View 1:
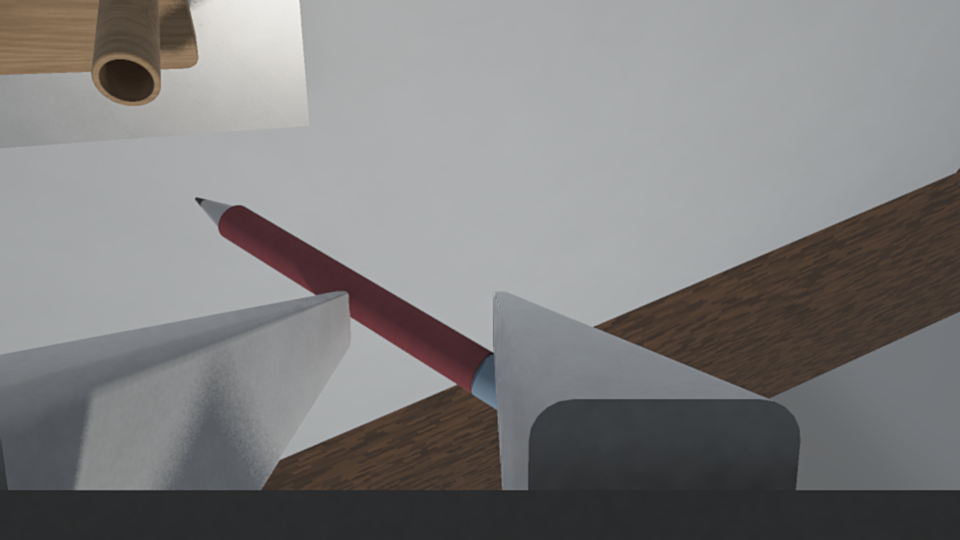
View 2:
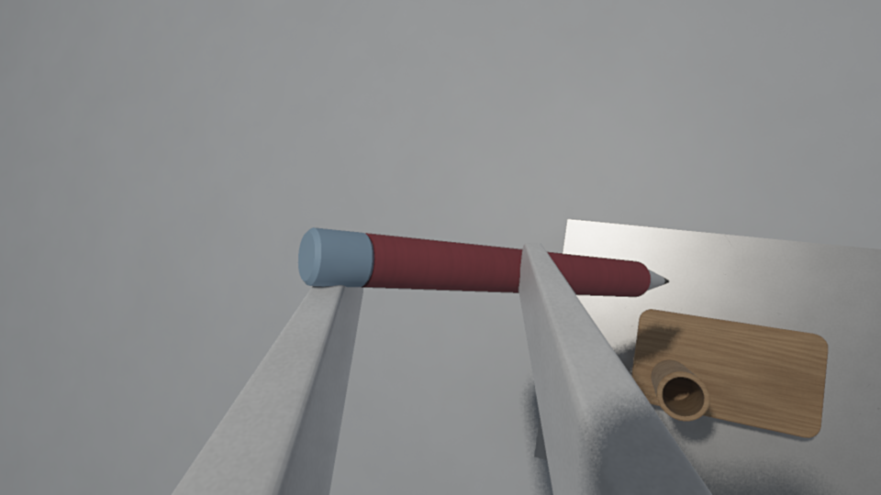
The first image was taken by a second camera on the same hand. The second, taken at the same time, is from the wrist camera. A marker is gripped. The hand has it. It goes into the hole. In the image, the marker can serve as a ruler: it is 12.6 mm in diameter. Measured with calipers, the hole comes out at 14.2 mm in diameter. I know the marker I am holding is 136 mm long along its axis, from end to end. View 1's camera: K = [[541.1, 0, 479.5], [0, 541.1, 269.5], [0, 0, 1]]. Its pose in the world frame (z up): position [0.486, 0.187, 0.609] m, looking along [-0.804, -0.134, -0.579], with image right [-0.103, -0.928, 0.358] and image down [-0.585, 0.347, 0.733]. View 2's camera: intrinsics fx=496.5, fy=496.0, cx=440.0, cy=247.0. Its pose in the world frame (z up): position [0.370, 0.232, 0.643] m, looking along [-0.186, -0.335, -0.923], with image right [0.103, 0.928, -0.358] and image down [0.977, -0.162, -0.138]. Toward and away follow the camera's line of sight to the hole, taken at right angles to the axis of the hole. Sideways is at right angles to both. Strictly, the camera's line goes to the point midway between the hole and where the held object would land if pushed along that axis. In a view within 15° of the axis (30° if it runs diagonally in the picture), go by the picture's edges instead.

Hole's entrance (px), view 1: (127, 81)
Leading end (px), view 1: (196, 198)
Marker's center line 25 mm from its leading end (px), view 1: (243, 227)
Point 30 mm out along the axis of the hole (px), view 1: (124, 139)
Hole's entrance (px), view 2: (682, 396)
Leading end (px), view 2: (667, 281)
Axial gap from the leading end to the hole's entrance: 9.1 mm
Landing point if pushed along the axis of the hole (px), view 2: (666, 283)
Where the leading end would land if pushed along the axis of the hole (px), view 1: (195, 182)

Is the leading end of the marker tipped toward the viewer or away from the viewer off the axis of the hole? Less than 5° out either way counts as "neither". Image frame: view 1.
Away

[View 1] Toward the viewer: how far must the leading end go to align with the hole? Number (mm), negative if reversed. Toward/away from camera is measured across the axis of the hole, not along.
37.8

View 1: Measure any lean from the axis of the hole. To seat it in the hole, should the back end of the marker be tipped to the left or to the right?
left

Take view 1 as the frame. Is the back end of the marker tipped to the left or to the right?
right
